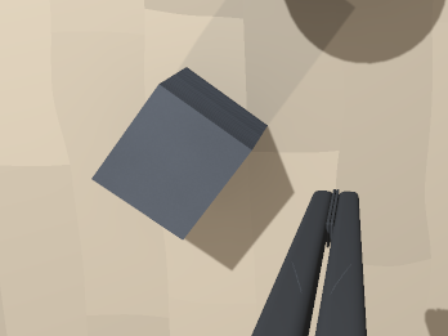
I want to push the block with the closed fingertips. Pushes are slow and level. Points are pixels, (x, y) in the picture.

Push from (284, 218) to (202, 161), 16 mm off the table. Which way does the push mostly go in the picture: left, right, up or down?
left

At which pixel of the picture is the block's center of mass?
(184, 150)

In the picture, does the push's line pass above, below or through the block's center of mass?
Through it

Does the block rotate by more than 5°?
No.
